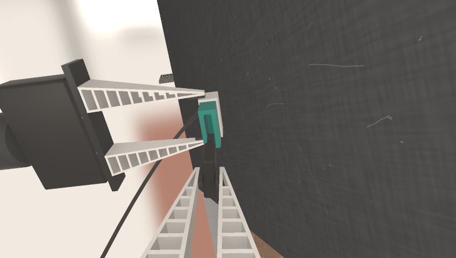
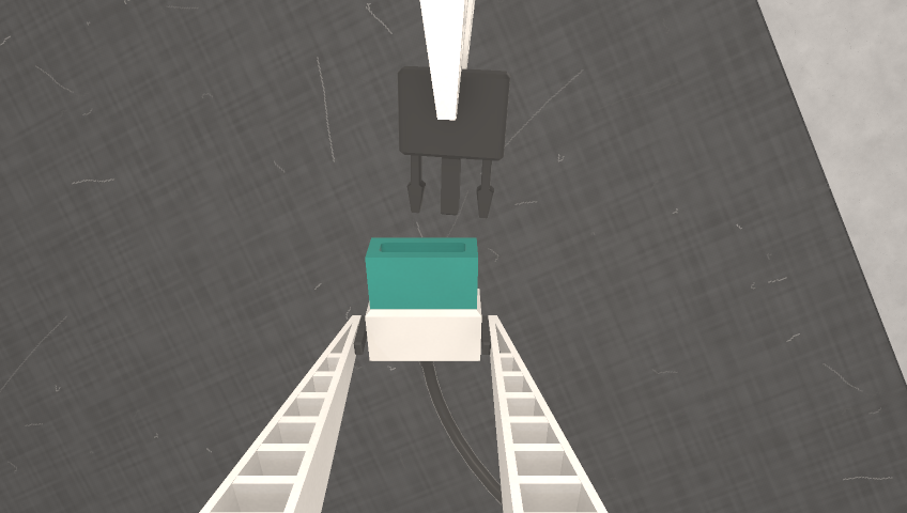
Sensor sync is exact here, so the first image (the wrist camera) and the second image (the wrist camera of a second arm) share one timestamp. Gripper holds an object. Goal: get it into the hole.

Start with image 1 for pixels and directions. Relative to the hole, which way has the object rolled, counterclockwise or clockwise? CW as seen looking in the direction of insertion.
Clockwise

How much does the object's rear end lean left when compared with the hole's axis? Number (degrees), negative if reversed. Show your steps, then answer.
Tip at [211, 146]
30 mm back along its center line: [209, 171]
If it were straight, that would be at [209, 170]
The difference has a component of 0.8 px right
At about 1.54 px/mm, that's 0.8 / 1.54 = 0.5 mm
Its rear end leans asin(0.5 / 30) = 1° that way, so its tip points left
Answer: -1

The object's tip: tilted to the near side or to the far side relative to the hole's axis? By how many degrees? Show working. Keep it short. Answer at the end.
If it were straight, the object would be seen about 30° from end-on
It's seen about 32° from end-on
Its rear end leans 32 - 30 = 2° to the far side, so its tip points to the near side
Answer: Near side, 2°

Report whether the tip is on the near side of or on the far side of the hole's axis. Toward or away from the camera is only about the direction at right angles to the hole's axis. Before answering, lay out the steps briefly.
Image 1: tip at [211, 146], hole at [209, 129]
Image 2: tip at [449, 212], hole at [422, 247]
Let g be the gap along the axis, d the offset away from image 1's camera, and s the offset to the right in image 1
s ≈ 2.4 mm
In image 1 it looks 12.3 mm out along the axis: 0.45 g + 0.89 d - 0.01 s = 12.3
In image 2 it looks 10.2 mm out along the axis: 0.88 g - 0.14 d + 0.45 s = 10.2
Solving: g = 11.6 mm, d = 8.0 mm
Answer: Far side
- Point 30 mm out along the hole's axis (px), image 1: [207, 149]
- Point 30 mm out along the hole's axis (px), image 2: [419, 152]
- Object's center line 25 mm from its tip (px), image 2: [452, 128]
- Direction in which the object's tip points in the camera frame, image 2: [-0.03, 0.88, 0.48]
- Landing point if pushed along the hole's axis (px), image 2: [450, 246]
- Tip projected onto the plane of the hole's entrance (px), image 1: [211, 139]

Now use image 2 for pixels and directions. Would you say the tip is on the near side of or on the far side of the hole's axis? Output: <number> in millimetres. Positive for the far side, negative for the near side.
0.2
